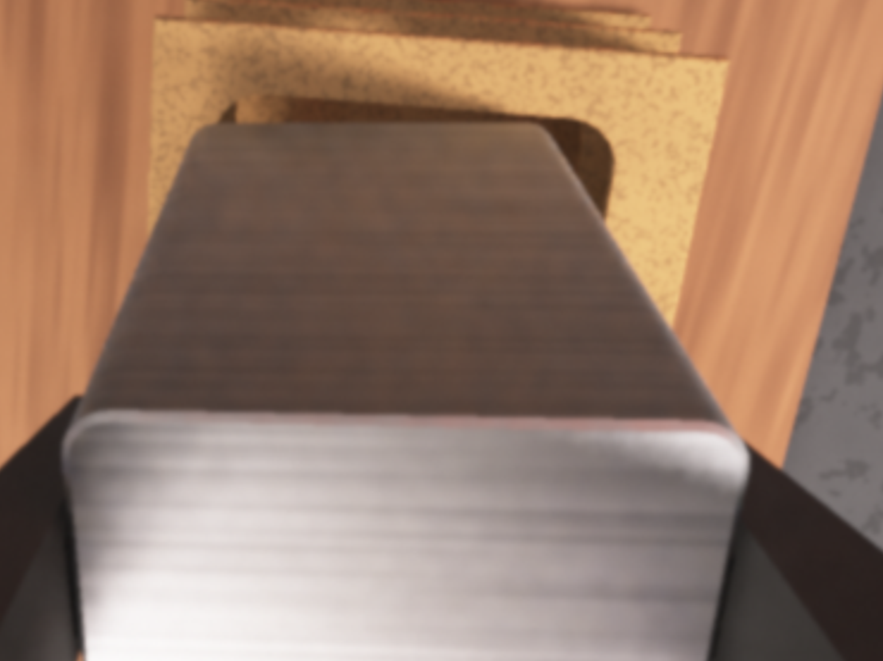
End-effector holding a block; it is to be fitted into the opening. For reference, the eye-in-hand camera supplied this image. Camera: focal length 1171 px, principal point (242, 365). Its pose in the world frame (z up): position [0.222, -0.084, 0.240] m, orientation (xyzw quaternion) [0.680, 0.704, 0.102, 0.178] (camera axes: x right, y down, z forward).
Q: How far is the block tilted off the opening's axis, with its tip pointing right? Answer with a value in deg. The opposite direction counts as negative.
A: -2
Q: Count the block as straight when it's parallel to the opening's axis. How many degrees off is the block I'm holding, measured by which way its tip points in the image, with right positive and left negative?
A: -2°
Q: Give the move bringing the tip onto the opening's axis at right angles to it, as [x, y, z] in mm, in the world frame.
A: [1.9, 5.2, 0.0]
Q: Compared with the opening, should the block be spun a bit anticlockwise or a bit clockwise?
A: clockwise
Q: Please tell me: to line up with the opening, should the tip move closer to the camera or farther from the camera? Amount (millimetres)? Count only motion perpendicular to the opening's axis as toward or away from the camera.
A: 2.1 mm farther
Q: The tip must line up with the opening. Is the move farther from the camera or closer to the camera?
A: Farther
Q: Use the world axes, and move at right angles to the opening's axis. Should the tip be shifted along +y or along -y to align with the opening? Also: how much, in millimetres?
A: 5.2 mm +y
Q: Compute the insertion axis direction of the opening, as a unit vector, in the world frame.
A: [0.00, 0.00, -1.00]
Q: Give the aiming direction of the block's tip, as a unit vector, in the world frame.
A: [-0.05, -0.04, -1.00]
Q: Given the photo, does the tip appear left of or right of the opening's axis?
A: Left
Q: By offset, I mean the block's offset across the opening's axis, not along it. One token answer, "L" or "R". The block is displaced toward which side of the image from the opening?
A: L
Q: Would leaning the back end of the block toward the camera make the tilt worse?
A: No
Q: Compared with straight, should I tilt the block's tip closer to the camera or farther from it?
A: Farther from the camera.
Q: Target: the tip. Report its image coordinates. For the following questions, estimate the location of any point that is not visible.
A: (365, 253)
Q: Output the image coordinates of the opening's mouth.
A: (399, 259)
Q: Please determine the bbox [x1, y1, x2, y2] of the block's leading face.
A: [191, 126, 550, 370]
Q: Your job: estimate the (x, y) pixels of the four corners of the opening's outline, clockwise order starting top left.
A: (214, 90), (624, 121), (569, 415), (201, 379)
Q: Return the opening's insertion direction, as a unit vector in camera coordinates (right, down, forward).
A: [0.11, -0.39, 0.92]
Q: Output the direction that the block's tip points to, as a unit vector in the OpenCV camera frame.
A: [0.07, -0.44, 0.90]
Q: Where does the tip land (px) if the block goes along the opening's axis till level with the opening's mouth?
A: (366, 246)
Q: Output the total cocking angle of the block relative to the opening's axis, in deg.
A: 4
